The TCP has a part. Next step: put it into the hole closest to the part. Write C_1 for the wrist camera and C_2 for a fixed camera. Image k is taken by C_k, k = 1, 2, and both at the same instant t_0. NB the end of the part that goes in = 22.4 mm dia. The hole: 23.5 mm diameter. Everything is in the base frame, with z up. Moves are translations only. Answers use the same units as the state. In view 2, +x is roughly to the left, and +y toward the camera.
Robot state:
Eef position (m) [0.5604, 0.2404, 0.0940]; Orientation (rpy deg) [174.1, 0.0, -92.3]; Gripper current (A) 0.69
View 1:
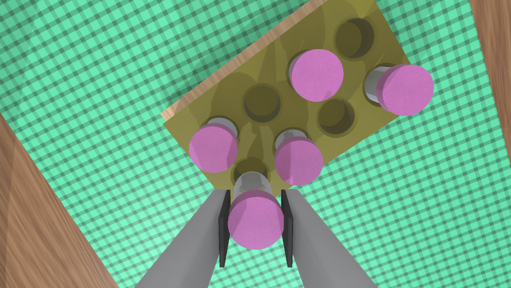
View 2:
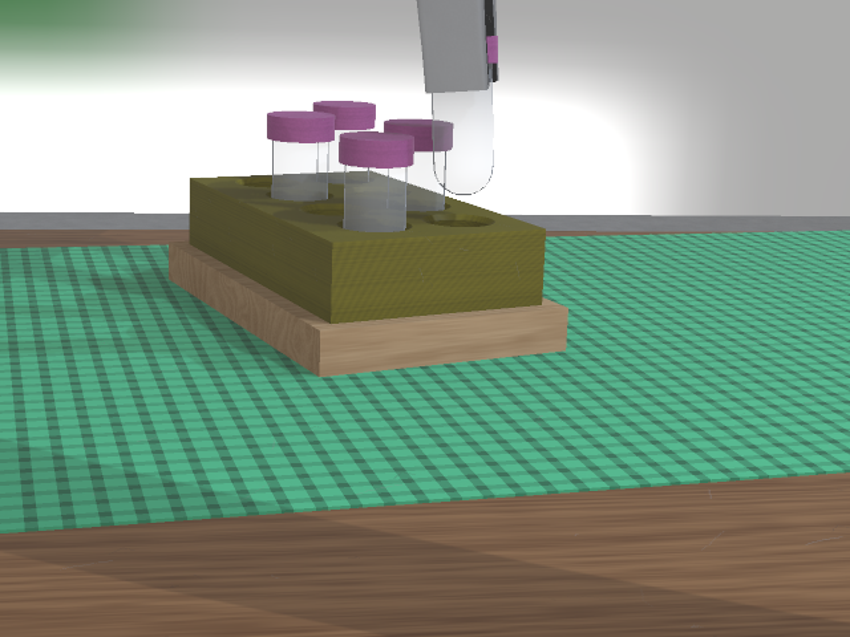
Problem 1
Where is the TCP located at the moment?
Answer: [0.5604, 0.2404, 0.0940]
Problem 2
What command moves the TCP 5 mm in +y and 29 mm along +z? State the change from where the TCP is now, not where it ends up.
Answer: [0.0000, 0.0050, 0.0290]
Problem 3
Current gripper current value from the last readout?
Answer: 0.69 A
